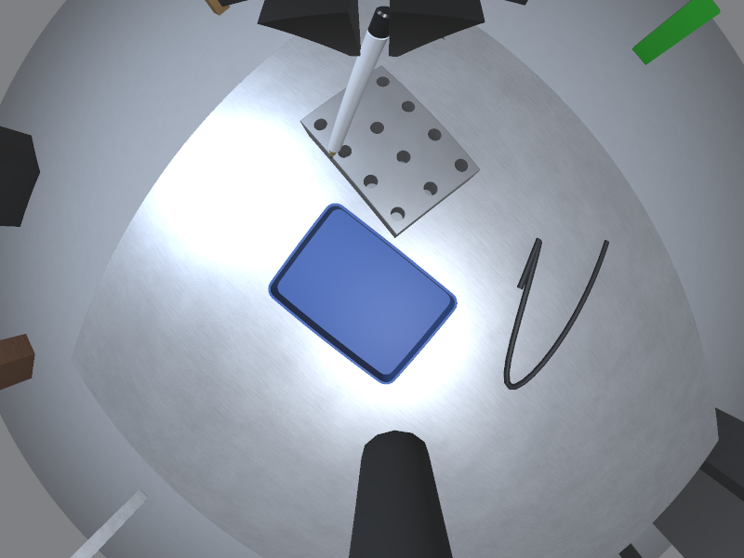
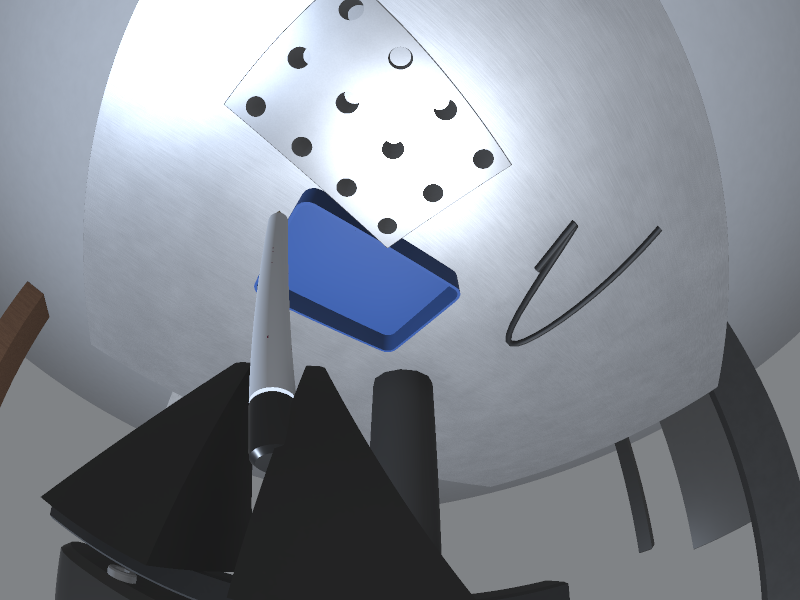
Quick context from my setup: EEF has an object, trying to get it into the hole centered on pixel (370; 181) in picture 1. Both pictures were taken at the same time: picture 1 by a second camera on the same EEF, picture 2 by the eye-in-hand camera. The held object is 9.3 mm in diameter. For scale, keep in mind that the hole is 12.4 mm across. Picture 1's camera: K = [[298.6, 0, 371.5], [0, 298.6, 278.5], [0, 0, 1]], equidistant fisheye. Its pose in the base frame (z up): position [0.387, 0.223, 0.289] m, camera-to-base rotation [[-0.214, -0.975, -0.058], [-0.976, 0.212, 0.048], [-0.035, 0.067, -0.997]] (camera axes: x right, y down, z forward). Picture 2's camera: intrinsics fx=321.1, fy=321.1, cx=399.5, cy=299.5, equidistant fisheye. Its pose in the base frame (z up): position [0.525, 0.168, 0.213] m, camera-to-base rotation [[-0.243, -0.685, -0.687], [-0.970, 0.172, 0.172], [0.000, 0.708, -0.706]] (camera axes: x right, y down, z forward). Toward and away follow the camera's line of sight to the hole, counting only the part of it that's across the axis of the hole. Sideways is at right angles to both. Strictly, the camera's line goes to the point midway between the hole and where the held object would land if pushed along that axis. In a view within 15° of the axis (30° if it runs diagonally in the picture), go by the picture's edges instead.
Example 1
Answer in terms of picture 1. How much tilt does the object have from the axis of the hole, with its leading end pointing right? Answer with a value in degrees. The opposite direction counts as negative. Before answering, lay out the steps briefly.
Leading end at (330, 158)
50 mm back along its center line: (344, 119)
If it were straight, that would be at (316, 131)
The difference has a component of 29.7 px right
At about 1.71 px/mm, that's 29.7 / 1.71 = 17.4 mm
Its back end leans asin(17.4 / 50) = 20° that way, so its leading end points left
Final answer: -20

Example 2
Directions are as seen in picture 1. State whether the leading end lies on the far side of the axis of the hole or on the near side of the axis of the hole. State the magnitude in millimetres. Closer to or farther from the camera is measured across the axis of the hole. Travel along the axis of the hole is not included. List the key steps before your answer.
Picture 1: leading end at (330, 158), hole at (370, 181)
Picture 2: leading end at (279, 211), hole at (346, 187)
Let g be the gap along the axis, d the offset away from picture 1's camera, and s the offset to the right in picture 1
s ≈ -23.7 mm
In picture 1 it looks 22.5 mm out along the axis: 0.26 g + 0.95 d + 0.17 s = 22.5
In picture 2 it looks 20.6 mm out along the axis: 0.45 g - 0.67 d - 0.59 s = 20.6
Solving: g = 40.0 mm, d = 17.0 mm
Final answer: Far side, 17.0 mm

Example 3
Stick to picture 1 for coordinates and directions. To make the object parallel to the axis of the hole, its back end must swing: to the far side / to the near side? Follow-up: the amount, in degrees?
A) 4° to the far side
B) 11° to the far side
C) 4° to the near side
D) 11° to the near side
C
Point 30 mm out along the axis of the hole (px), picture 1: (369, 171)
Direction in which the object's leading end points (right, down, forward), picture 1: [-0.28, 0.11, 0.95]
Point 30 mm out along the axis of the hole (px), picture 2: (338, 212)
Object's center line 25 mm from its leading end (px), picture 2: (277, 228)
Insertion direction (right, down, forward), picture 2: [0.00, -0.71, 0.71]
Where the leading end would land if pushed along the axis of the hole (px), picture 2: (299, 178)
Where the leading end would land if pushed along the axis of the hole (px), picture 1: (338, 172)
